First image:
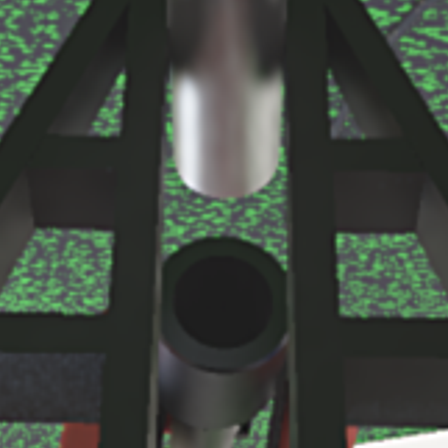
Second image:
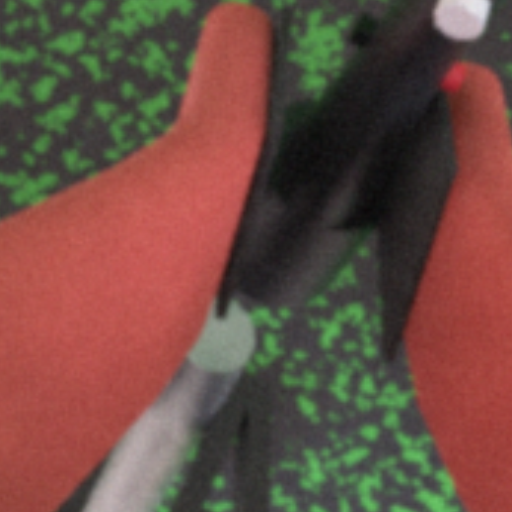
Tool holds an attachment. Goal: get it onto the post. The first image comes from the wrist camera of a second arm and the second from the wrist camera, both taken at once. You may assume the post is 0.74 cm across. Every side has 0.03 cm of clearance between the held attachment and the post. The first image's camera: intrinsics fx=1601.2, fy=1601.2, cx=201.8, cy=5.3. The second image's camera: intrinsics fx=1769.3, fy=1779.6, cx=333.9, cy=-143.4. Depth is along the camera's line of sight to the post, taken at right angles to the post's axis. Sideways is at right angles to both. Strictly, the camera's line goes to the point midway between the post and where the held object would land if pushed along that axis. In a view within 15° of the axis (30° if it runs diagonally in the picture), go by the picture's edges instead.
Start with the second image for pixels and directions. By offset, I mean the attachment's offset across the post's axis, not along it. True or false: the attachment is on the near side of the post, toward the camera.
True
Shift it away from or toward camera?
Away
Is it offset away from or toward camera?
Toward
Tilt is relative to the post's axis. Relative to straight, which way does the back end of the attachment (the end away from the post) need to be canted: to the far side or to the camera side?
Camera side
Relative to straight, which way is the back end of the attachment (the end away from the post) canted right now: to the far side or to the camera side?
Far side
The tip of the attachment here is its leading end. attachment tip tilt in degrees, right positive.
-3.6
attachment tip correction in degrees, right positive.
3.6
